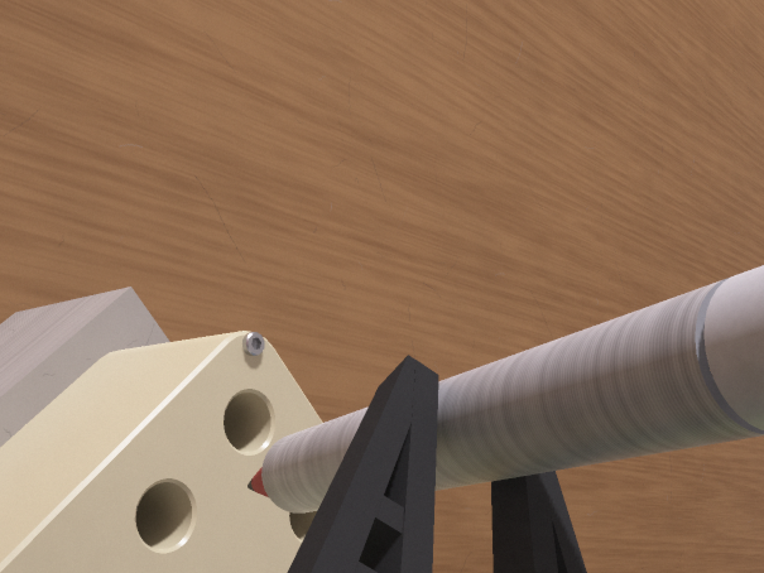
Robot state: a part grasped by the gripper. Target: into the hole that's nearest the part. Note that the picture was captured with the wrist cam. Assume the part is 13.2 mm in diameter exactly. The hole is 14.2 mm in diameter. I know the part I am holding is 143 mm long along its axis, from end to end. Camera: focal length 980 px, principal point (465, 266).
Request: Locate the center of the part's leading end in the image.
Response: (250, 485)
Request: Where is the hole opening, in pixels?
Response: (166, 515)
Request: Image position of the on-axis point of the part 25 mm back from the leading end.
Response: (298, 473)
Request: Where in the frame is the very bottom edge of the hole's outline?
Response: (164, 549)
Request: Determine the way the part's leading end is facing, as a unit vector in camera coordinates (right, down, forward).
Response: [-0.50, 0.27, 0.82]
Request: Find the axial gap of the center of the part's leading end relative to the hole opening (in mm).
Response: 36 mm
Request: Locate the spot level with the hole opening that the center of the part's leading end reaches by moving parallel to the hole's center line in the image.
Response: (140, 486)
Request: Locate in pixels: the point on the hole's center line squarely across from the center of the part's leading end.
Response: (277, 518)
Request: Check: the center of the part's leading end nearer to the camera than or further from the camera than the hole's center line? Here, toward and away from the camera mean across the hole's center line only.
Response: Nearer
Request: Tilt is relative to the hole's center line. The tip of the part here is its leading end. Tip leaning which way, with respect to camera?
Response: Away from the camera.
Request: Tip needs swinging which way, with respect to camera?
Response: Toward the camera.
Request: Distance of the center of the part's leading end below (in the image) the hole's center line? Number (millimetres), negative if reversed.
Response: -6
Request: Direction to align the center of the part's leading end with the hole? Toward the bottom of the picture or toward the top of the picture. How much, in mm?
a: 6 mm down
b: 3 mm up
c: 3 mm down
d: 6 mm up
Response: a
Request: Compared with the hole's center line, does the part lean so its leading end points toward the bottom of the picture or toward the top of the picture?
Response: Down
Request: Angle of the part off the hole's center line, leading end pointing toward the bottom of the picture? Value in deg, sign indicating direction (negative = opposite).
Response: +4
